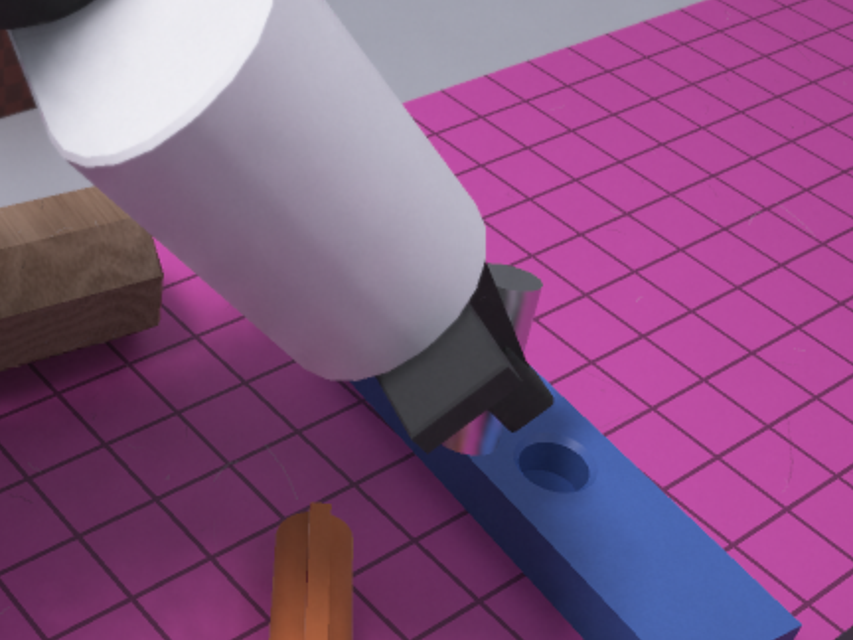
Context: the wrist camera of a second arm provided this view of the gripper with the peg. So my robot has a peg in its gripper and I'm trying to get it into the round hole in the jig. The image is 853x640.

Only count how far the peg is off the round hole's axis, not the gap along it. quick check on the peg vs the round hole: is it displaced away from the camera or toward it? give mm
toward the camera, 14.9 mm
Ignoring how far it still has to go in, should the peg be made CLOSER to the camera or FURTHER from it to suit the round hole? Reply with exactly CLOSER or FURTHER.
FURTHER
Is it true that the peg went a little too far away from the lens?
No
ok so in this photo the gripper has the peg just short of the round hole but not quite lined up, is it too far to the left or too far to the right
too far to the left
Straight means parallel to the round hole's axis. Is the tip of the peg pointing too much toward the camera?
Yes
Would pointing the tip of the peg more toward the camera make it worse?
Yes
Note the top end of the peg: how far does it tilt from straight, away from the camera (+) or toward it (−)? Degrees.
16°
